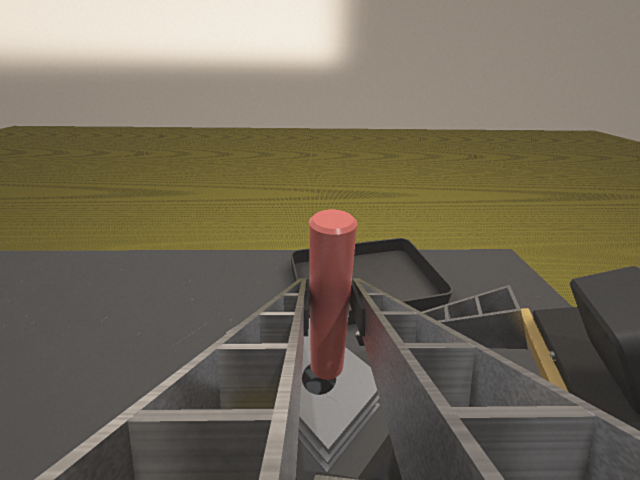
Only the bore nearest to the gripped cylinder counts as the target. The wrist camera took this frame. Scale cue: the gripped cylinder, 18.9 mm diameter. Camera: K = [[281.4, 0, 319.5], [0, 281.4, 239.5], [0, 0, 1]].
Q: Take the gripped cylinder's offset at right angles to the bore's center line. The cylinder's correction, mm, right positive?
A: -4.7 mm
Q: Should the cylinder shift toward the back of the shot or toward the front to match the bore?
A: Toward the back
